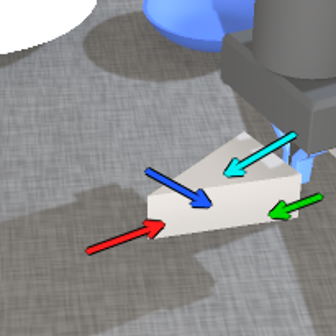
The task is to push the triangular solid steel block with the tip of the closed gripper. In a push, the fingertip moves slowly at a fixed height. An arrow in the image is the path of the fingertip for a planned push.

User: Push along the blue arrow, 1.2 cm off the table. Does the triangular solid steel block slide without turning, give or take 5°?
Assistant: No.

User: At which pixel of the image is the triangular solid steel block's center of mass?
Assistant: (230, 188)

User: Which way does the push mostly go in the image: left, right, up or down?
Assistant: right

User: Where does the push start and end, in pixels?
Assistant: From (148, 171) to (207, 204)
